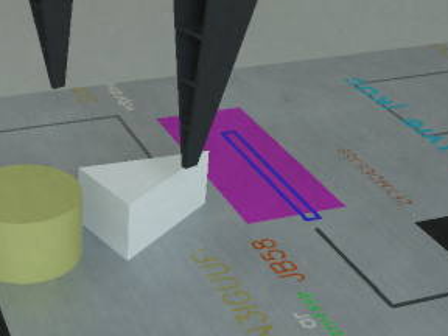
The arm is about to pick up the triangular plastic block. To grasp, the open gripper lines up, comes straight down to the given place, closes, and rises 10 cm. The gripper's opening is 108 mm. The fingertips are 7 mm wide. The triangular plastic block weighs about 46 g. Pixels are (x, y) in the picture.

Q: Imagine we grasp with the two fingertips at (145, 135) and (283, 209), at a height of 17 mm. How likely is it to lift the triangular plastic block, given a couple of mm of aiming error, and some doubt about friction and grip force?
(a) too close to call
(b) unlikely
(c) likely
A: a
